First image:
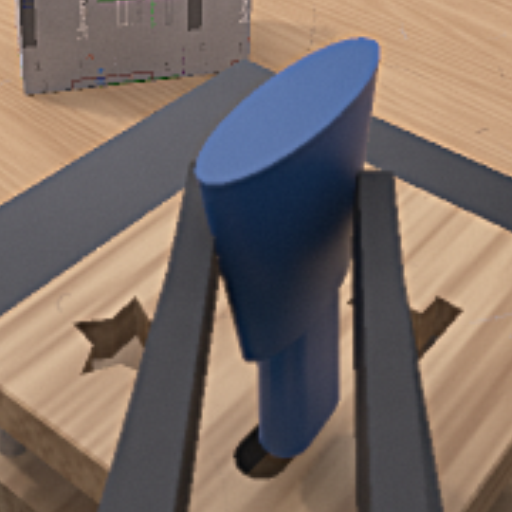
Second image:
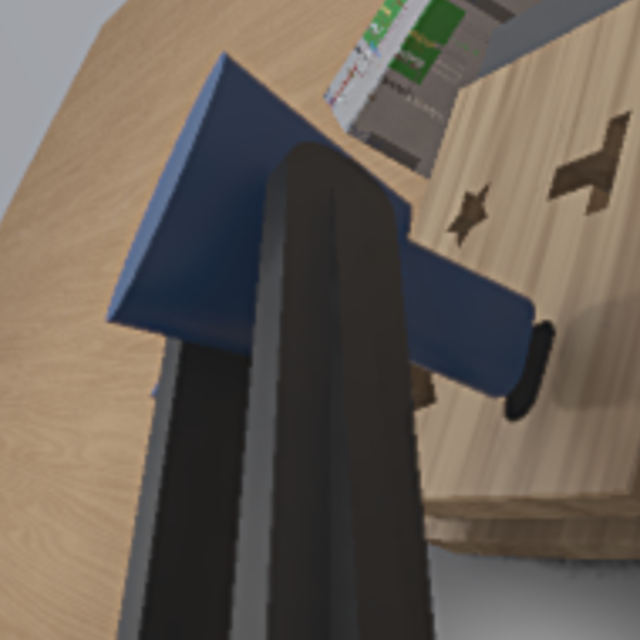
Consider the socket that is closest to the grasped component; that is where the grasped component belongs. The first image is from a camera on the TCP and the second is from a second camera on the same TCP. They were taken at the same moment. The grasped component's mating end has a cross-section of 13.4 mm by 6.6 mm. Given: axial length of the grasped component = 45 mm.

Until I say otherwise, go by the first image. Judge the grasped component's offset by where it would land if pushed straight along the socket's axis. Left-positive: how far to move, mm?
2.6 mm

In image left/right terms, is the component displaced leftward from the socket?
No

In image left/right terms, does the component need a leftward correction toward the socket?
Yes

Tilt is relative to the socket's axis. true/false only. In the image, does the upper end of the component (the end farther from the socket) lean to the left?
true

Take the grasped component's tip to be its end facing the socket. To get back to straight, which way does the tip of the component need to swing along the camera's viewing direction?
Away from the camera

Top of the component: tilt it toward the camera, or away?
Toward

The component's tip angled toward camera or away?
toward

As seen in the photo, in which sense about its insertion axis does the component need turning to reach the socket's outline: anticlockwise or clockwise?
clockwise

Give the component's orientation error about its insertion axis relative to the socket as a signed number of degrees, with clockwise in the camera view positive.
-6.5°

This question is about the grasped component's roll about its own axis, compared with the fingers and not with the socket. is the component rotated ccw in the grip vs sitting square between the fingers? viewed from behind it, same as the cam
no

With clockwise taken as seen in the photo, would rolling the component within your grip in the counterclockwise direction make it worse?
No

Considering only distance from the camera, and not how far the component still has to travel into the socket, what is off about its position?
It is too close to the camera

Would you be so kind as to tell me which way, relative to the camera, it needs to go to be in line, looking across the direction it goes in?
Away from the camera

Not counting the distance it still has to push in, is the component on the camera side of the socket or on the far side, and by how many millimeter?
On the camera side, 1.1 mm.
